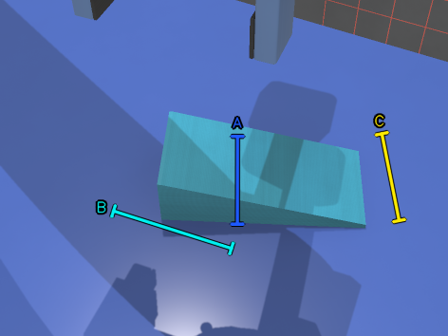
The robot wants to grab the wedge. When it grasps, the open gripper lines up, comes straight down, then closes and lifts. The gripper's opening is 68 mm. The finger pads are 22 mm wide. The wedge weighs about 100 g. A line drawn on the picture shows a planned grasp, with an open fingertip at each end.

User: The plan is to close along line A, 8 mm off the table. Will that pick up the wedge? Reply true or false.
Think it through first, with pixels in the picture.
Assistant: Open fingertips: (237, 136) and (237, 224)
Way in: clear.
The fingers overlap it by 16 mm from their tips.
Width at the pads: 57 mm
Once gripped, the pads press on it head-on.
Weight: about 100 g
Center of mass: (237, 172), 0 mm horizontally from the middle of where it's gripped
The pads can hold that.
Answer: true
